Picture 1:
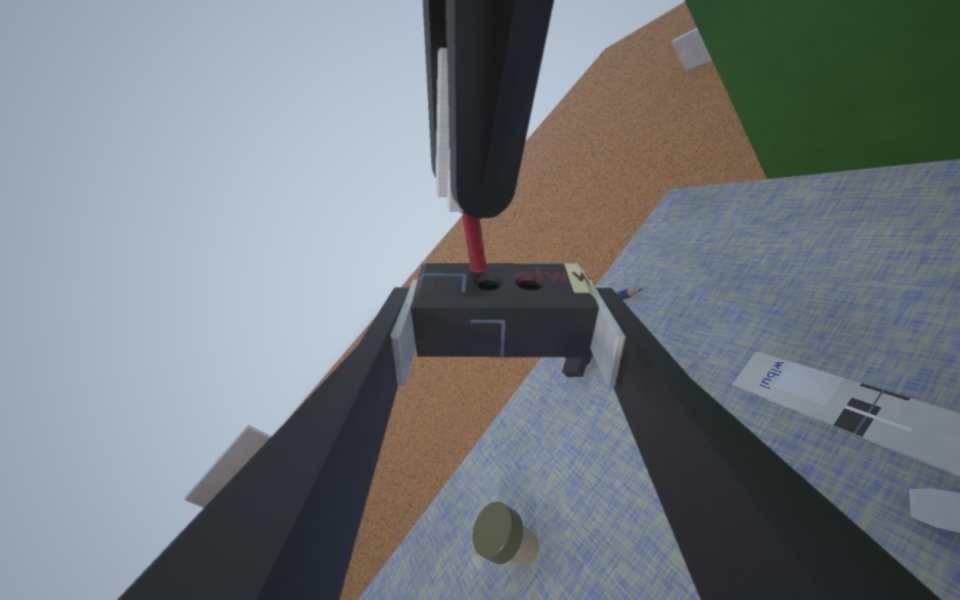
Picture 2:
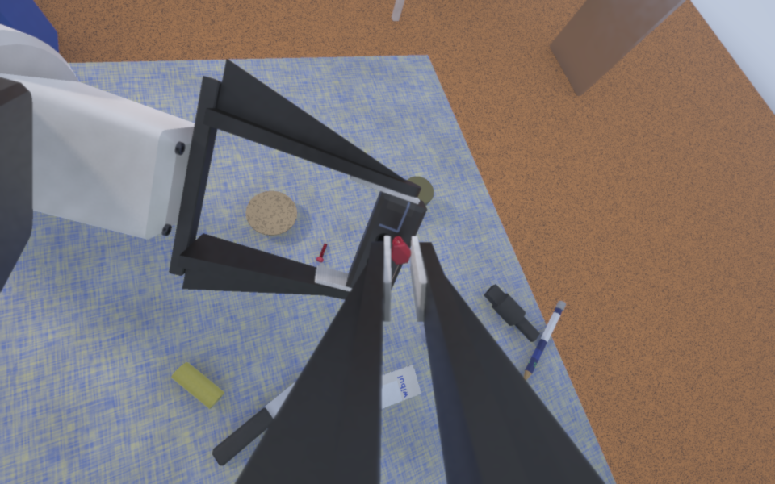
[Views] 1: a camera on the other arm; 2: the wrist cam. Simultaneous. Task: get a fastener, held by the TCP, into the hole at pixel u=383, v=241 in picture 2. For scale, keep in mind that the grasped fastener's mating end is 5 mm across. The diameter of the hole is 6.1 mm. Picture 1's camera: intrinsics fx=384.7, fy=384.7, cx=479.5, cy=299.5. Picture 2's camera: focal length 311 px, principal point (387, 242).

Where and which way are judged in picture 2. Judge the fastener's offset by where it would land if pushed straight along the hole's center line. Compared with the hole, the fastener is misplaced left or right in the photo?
Right
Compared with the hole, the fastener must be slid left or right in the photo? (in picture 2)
Left
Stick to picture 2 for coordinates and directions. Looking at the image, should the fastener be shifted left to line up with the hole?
Yes
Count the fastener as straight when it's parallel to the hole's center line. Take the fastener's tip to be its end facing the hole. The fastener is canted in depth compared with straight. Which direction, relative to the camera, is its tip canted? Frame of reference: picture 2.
Away from the camera
